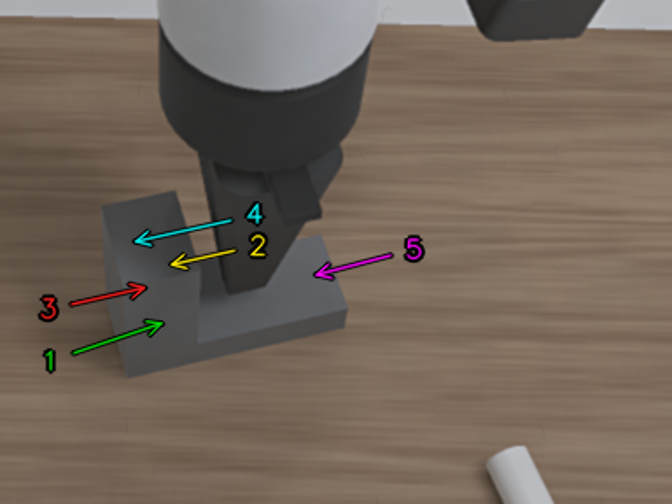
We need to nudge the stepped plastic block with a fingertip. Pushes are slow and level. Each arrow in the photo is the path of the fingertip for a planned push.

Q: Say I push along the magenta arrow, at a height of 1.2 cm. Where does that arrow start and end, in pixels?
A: From [390, 255] to [316, 274]

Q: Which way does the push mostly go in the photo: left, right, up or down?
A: left

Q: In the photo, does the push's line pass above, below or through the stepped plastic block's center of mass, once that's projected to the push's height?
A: Through it

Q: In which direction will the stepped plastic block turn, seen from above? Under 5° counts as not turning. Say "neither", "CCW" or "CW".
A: neither
